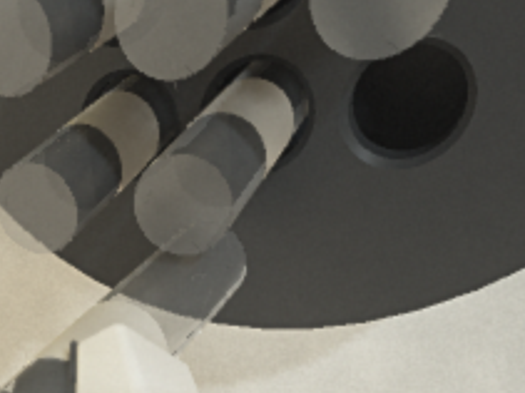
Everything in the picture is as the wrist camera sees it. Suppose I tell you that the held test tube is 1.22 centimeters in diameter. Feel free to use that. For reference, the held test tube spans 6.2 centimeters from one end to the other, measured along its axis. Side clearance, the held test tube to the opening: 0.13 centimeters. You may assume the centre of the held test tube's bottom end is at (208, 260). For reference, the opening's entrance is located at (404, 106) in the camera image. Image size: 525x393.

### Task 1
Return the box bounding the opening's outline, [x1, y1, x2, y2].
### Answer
[346, 45, 467, 161]
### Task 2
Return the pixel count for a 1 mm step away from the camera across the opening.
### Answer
8.6
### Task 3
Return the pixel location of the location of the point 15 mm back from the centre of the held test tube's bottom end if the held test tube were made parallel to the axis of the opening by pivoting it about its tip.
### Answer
(175, 307)
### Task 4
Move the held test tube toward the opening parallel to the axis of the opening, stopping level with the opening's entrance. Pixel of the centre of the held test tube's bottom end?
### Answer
(236, 218)
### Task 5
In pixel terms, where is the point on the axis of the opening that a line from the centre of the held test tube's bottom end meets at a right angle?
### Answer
(387, 145)
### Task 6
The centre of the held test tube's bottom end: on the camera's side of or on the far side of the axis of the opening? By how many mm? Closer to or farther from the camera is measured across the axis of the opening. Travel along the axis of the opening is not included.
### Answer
24.5 mm to the far side
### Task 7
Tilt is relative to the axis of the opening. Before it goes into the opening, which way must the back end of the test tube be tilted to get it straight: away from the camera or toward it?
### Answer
The back end must be tilted 3° away from the camera.
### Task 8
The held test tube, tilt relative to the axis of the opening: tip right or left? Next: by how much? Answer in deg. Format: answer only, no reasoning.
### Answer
5° right
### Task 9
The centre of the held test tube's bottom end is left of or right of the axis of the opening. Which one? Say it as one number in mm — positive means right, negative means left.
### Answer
-12.9
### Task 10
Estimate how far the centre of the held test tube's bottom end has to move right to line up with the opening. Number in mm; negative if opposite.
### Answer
12.9
